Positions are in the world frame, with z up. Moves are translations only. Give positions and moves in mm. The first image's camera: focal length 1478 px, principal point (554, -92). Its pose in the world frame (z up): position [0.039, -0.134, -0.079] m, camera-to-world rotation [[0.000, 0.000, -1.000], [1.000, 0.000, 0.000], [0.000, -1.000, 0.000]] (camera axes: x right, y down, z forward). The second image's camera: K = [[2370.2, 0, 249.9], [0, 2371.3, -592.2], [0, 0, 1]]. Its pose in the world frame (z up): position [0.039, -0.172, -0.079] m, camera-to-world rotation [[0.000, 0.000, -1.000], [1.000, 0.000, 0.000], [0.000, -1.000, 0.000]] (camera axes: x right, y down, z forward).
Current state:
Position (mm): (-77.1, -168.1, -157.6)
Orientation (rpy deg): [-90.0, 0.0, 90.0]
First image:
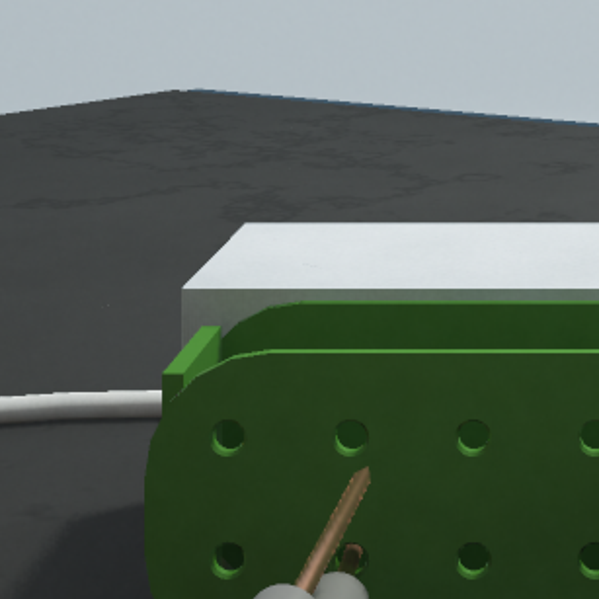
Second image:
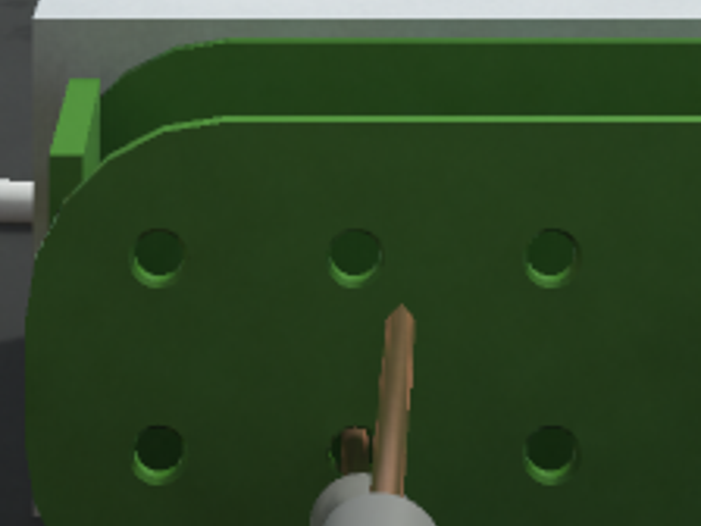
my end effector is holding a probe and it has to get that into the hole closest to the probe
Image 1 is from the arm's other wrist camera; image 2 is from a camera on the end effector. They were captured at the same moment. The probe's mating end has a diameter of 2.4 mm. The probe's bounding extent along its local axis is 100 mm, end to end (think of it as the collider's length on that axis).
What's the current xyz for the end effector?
(-77.1, -168.1, -157.6)
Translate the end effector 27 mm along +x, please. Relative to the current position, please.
(27.0, 0.0, 0.0)
